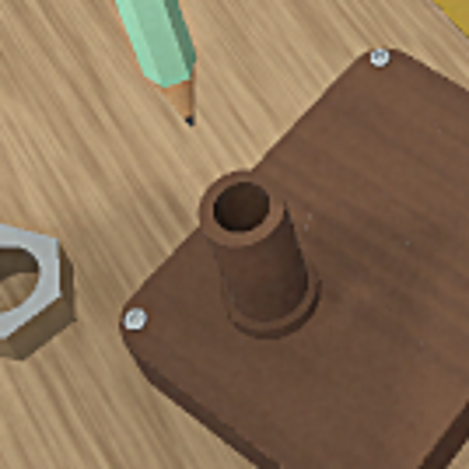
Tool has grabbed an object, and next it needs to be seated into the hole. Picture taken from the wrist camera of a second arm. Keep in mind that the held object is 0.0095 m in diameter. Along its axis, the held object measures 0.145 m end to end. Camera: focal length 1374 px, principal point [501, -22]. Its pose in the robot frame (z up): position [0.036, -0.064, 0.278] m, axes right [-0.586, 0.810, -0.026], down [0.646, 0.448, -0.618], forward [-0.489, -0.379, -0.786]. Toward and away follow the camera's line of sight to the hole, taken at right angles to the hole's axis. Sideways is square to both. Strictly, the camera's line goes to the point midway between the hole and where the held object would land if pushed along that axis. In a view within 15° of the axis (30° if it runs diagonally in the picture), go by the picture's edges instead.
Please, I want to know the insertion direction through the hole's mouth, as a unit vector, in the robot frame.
[0.00, 0.00, -1.00]
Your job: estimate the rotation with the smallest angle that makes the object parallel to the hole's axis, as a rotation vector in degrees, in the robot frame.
[-1, 1, 0]
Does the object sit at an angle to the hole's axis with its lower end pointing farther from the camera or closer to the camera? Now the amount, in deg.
2° closer
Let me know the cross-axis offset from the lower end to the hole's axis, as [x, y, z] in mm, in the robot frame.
[-1.0, 5.0, 0.0]
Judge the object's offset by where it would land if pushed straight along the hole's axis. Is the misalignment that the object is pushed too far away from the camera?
Yes
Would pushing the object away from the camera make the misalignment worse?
Yes
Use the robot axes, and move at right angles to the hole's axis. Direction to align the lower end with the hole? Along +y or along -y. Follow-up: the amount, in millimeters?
5.0 mm +y
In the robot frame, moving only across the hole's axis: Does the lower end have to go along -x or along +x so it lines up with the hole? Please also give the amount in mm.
1.0 mm -x
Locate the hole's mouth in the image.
[241, 207]
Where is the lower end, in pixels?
[192, 125]
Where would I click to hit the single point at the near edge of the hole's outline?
[250, 230]
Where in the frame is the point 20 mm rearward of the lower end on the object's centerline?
[168, 60]
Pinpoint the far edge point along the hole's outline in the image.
[233, 184]
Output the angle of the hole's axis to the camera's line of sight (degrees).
31
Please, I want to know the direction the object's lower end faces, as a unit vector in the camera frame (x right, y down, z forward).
[0.03, 0.64, 0.77]
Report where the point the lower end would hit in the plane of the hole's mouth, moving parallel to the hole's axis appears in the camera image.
[219, 197]
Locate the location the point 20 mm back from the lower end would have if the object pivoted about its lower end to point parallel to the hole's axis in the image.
[168, 63]
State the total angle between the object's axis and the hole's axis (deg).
2
